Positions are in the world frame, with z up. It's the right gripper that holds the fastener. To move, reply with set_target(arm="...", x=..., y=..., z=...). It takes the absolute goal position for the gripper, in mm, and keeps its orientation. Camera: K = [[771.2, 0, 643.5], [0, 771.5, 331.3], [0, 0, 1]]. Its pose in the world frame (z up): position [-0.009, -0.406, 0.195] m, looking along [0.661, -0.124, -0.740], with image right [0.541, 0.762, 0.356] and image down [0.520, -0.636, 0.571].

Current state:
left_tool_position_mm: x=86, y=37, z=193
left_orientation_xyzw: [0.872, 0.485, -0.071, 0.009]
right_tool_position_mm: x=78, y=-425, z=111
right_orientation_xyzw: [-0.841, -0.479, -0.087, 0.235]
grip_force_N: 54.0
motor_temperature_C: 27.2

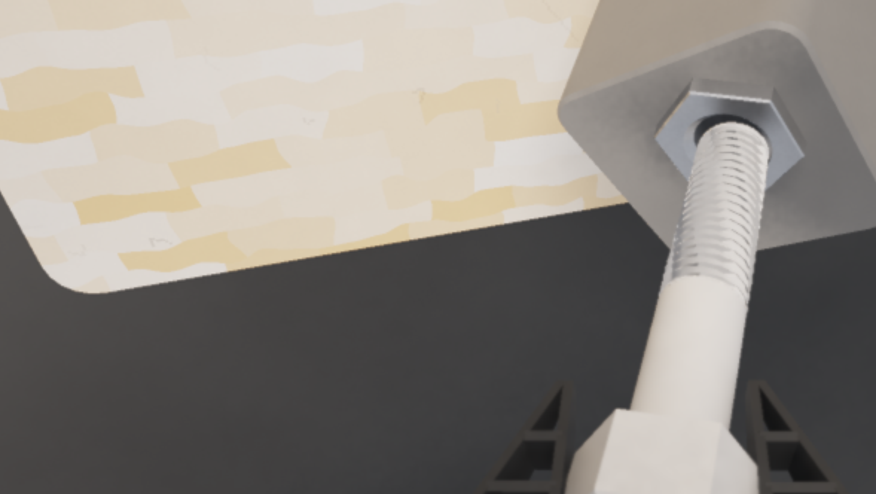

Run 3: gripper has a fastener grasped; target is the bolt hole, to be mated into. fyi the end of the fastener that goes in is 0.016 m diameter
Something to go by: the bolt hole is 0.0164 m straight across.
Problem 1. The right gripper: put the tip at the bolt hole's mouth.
set_target(arm="right", x=82, y=-424, z=103)

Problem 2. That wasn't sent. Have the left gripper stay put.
set_target(arm="left", x=86, y=37, z=193)
